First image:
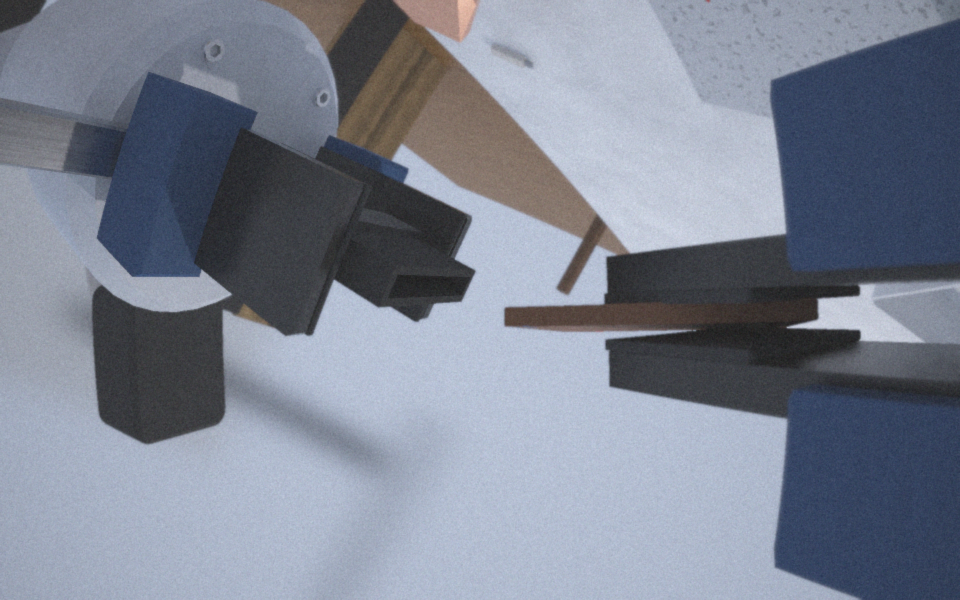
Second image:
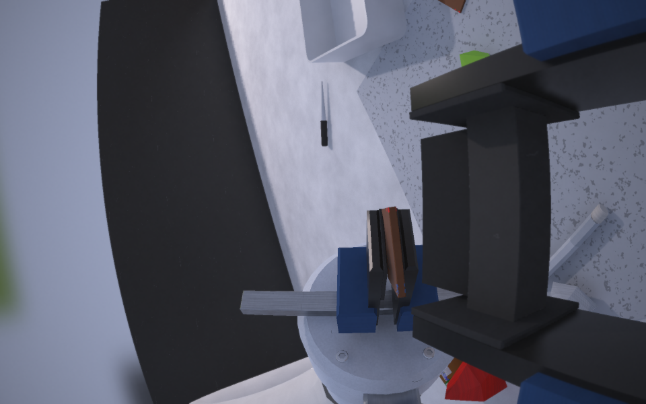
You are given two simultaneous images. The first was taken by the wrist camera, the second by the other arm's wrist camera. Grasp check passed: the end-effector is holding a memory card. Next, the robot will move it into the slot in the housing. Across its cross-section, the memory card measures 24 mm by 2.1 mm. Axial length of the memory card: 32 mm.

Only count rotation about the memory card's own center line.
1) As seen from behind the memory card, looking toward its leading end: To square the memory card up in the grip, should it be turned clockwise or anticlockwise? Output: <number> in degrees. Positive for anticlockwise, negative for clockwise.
+5
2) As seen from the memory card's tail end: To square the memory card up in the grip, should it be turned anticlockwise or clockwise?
Anticlockwise
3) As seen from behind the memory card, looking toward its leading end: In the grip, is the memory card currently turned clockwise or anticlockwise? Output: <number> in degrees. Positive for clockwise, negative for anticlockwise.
+5
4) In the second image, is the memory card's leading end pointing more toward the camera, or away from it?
Toward
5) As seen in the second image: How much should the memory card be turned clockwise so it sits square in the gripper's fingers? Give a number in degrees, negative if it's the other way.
+5
